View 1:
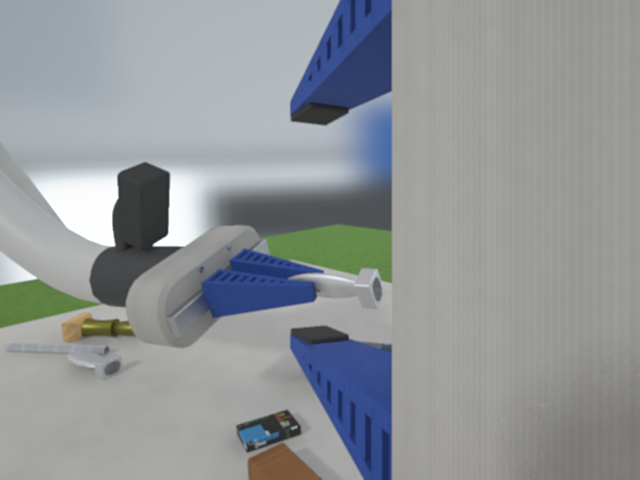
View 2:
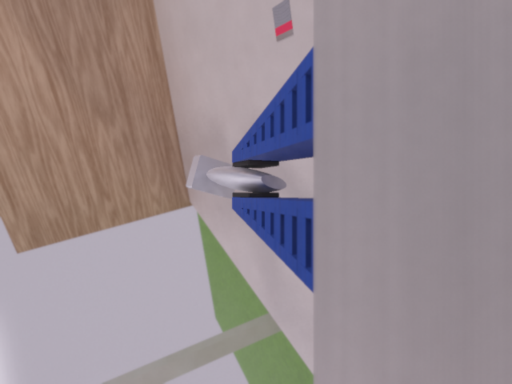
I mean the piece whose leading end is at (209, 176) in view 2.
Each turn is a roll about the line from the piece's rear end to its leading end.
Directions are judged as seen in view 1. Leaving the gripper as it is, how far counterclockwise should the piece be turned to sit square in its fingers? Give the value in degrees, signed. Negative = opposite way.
-15
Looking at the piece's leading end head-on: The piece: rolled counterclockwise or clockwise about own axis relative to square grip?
counterclockwise
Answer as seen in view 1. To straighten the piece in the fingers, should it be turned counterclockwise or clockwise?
clockwise
